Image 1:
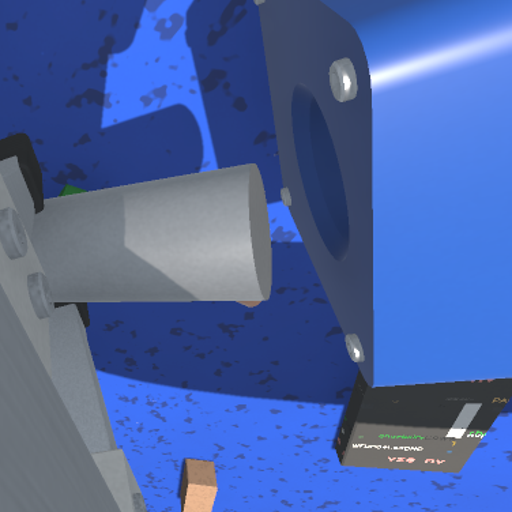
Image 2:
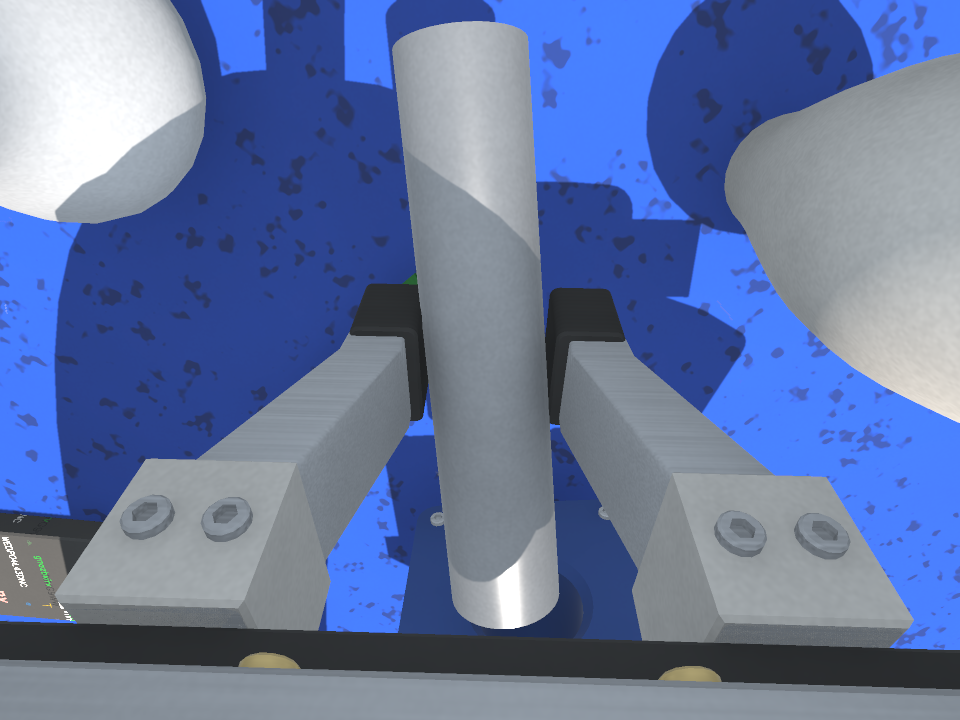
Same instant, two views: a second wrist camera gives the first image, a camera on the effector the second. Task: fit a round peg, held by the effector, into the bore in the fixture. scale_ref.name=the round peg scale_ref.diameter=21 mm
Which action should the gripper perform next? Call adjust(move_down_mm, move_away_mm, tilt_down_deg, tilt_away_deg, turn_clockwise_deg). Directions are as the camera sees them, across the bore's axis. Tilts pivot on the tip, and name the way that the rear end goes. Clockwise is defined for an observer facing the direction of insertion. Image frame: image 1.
adjust(-6.7, 1.0, 7, -11, 0)

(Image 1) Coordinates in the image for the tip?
(261, 231)

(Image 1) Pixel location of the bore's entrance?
(316, 173)

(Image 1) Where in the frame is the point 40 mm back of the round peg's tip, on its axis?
(42, 251)

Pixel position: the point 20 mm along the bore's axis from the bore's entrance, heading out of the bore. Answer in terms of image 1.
(176, 208)

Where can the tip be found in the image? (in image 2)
(505, 590)

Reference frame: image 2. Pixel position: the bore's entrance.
(529, 600)

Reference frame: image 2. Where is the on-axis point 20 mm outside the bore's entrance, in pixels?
(526, 529)

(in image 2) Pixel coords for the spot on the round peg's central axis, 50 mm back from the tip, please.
(484, 342)

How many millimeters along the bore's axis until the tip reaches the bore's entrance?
8.8 mm

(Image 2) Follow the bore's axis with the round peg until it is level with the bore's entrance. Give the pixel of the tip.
(507, 620)

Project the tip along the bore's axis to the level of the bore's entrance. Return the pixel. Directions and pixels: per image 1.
(329, 217)

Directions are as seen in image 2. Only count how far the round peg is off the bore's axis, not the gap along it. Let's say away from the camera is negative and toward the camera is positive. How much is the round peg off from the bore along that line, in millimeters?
+4.8 mm

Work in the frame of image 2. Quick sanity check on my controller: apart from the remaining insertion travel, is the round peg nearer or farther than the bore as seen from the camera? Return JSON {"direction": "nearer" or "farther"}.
{"direction": "nearer"}
